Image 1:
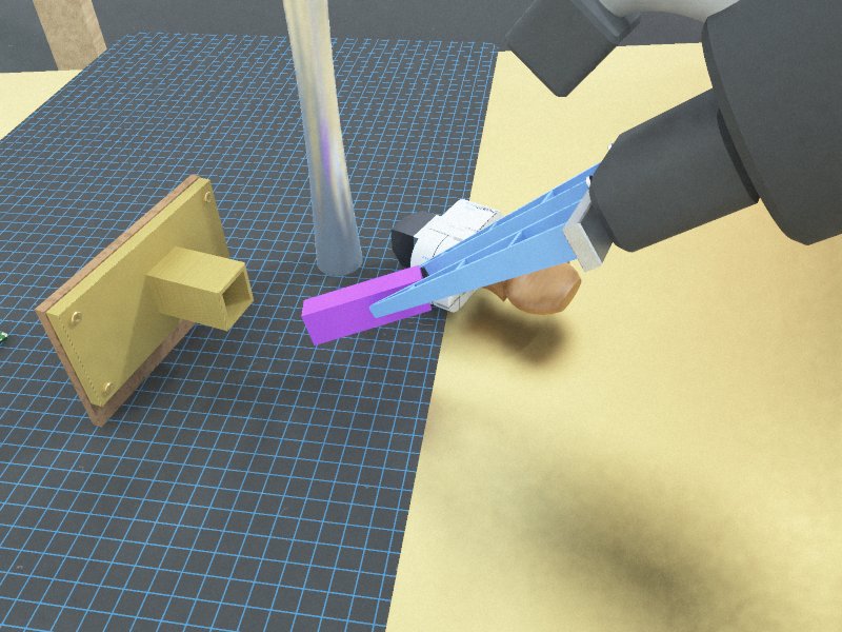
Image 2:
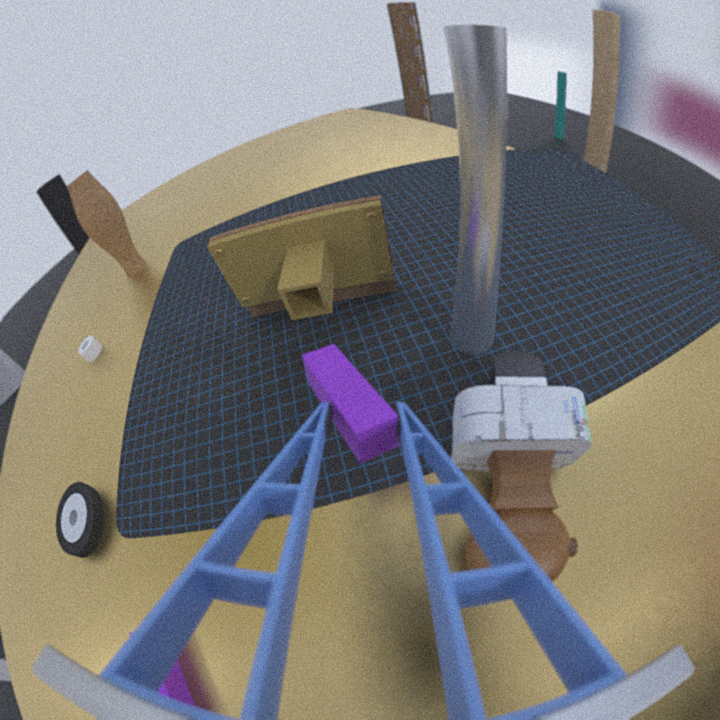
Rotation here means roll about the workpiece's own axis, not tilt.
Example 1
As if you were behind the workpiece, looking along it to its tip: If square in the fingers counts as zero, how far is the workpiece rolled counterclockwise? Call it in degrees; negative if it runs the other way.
5
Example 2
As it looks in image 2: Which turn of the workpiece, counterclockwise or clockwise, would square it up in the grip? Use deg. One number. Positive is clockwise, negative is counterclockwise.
5
